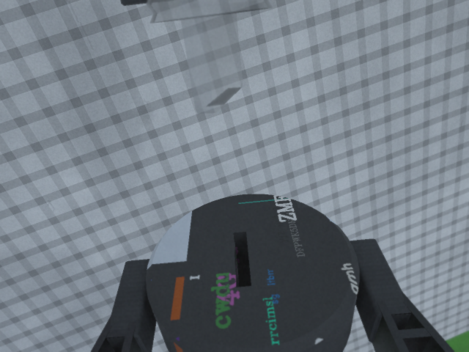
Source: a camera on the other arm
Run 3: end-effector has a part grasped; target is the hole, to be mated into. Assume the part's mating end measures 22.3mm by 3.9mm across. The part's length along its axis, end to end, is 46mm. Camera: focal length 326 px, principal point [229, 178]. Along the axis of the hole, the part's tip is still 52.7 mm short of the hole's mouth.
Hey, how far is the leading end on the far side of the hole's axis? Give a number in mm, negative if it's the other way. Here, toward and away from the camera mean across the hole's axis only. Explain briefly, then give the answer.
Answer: Leading end at [222, 98], hole at [241, 256]
Gap along the axis ≈ 52.7 mm
Pushed straight in, it lands at [241, 261]
Its miss has a component of 4.8 px closer to the camera
Scale that way ≈ 2.4 px/mm
Offset = 4.8 / 2.4 = 2.0 mm
So: -2.0
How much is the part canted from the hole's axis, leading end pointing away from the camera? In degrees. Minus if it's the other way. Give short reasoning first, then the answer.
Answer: If it were straight, the part would be seen about 71° from end-on
It's seen about 76° from end-on
Its rear end leans 76 - 71 = 5° farther from the camera, so its leading end points closer to the camera
So: -5
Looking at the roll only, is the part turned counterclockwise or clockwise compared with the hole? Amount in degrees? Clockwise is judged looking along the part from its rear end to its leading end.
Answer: 17° clockwise
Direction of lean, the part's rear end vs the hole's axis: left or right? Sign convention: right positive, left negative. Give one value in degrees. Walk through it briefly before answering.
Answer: Leading end at [222, 98]
10 mm back along its center line: [216, 51]
If it were straight, that would be at [216, 52]
The difference has a component of 0.1 px left
At about 4.8 px/mm, that's 0.1 / 4.8 = 0.0 mm
Its rear end leans asin(0.0 / 10) = 0° that way
So: 0
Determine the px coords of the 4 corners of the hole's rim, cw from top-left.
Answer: [233, 232], [246, 231], [251, 286], [236, 287]
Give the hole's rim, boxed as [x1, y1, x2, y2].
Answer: [233, 231, 251, 287]
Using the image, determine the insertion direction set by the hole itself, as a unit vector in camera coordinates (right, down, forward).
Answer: [0.10, 0.83, 0.55]
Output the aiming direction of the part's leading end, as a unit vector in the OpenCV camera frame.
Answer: [0.11, 0.88, 0.46]
